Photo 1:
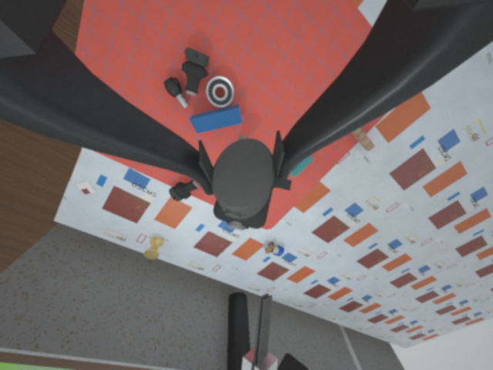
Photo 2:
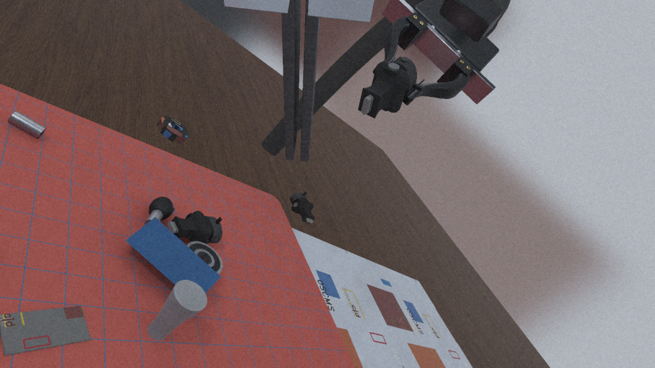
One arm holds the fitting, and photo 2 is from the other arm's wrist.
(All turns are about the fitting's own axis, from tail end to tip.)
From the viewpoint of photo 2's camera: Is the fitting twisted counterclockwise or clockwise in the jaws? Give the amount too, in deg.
counterclockwise, 21.1°
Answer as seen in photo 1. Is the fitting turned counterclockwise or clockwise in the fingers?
clockwise
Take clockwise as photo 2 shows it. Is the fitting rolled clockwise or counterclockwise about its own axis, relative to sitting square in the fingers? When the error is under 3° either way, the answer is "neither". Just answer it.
counterclockwise
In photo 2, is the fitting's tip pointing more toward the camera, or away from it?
toward
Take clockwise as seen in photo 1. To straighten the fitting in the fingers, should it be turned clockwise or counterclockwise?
counterclockwise
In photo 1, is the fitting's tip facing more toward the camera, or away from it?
away
